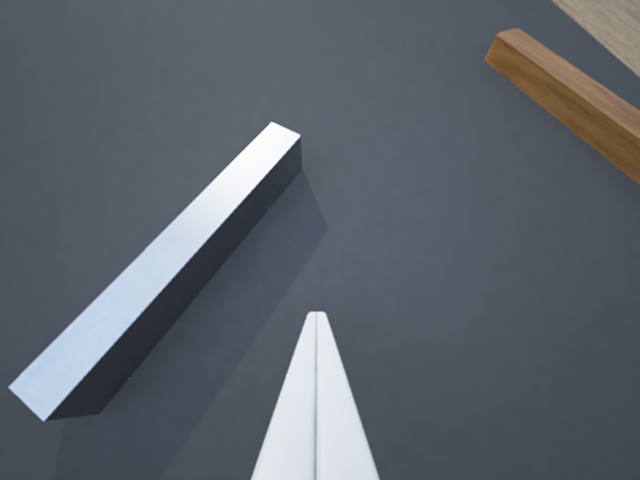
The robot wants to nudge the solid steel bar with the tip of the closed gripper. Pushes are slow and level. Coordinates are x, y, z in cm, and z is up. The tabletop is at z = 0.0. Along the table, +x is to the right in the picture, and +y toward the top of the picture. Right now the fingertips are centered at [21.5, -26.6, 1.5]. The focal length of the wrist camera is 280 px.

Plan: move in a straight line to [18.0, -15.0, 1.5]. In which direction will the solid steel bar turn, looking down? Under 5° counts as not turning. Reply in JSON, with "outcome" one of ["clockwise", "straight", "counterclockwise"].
{"outcome": "counterclockwise"}
